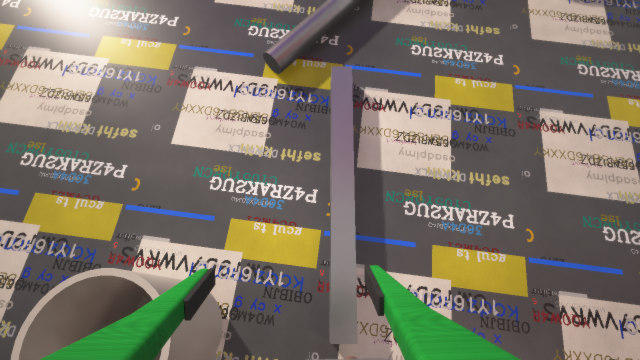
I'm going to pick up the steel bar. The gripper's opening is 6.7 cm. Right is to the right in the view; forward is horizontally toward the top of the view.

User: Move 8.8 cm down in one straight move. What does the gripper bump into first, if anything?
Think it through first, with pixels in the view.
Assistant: Path of the gripper's tip: [290, 274] to [298, 283]
Height above the table: 11.0 cm to 2.2 cm
After 6.5 cm, a finger hits the mug at [170, 340].
Answer: The mug
